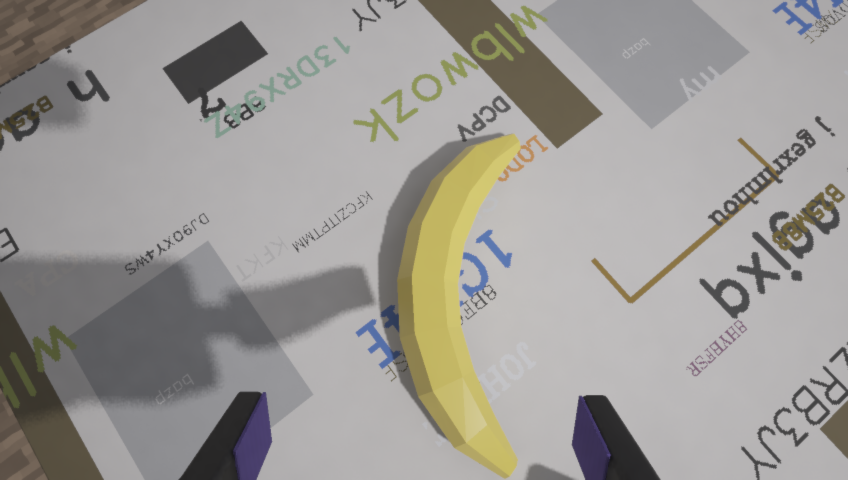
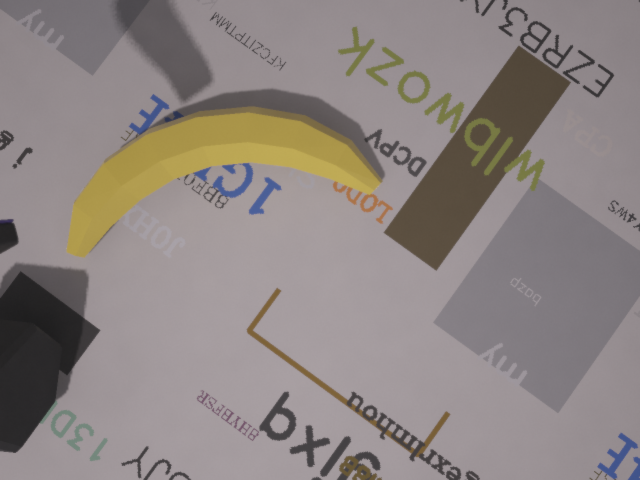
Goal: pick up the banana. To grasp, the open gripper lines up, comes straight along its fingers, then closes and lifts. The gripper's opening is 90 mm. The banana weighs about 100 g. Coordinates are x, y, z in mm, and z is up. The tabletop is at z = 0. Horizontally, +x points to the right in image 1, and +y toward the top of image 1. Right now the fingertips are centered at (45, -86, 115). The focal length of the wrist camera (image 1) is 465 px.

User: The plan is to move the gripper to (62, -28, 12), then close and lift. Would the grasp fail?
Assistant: No.

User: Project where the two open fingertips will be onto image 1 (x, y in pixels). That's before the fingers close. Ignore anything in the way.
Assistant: (371, 282) and (537, 284)

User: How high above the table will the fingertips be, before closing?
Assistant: 12 mm

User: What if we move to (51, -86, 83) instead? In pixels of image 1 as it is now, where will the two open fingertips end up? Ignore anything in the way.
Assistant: (313, 407) and (562, 410)

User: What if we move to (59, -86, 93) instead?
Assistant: (332, 410) and (595, 413)

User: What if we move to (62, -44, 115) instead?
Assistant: (335, 278) and (617, 281)

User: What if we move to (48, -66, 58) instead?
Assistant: (322, 353) and (534, 356)

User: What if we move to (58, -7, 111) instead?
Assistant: (328, 173) and (588, 175)

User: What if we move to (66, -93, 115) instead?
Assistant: (338, 443) and (648, 446)

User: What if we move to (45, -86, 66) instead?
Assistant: (308, 404) and (536, 406)
